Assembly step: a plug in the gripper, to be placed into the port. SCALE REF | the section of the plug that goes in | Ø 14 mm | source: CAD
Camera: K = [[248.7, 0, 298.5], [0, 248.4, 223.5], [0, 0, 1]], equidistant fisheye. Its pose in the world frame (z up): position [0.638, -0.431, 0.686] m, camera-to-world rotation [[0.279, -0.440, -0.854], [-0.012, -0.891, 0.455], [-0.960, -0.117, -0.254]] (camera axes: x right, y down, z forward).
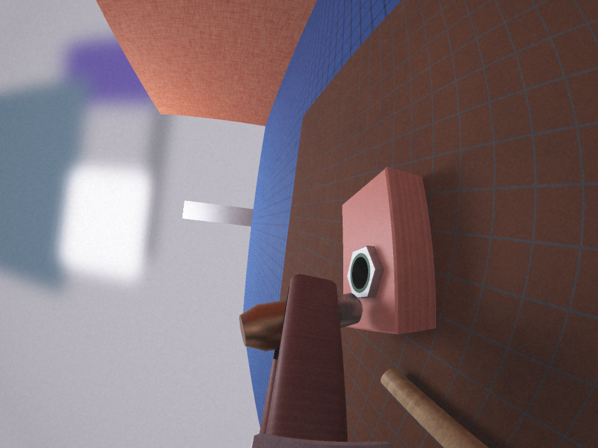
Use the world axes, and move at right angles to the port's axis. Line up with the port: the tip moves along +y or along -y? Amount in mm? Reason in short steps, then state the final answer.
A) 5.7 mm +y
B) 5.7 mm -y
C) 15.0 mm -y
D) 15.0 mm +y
Move down in the image ≈ -15.3 mm, along [-0.22, -0.98, 0.00]
Move farther from the camera ≈ -0.1 mm, along [-0.98, 0.22, 0.00]
y: -15.3 × -0.98 + -0.1 × 0.22 = 15.0 mm
So: D

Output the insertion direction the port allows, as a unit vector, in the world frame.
[0.00, 0.00, -1.00]

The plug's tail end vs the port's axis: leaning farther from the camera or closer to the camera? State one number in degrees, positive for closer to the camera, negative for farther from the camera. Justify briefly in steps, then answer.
Tip at (356, 307)
30 mm back along its center line: (291, 322)
If it were straight, that would be at (289, 306)
The difference has a component of 1.6 px closer to the camera
At about 0.68 px/mm, that's 1.6 / 0.68 = 2.4 mm
Its tail end leans asin(2.4 / 30) = 5° that way, so its tip points farther from the camera
So: +5

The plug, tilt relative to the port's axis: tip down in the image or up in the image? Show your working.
Tip at (356, 307)
30 mm back along its center line: (291, 322)
If it were straight, that would be at (289, 306)
The difference has a component of 14.8 px down in the image
At about 2.48 px/mm, that's 14.8 / 2.48 = 6.0 mm
Its tail end leans asin(6.0 / 30) = 12° that way, so its tip points up in the image
So: up

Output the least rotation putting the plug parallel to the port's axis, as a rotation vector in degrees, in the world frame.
[-12, -2, 0]

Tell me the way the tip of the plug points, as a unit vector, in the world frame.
[-0.03, 0.21, -0.98]

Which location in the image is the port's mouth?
(359, 272)

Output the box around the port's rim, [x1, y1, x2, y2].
[352, 256, 368, 289]

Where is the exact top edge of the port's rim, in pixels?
(359, 256)

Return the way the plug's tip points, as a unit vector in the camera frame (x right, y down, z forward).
[0.93, -0.06, 0.37]

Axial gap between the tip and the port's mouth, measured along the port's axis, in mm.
1.2 mm

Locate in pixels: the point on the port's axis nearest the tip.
(357, 272)

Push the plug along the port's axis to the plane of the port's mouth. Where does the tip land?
(358, 307)
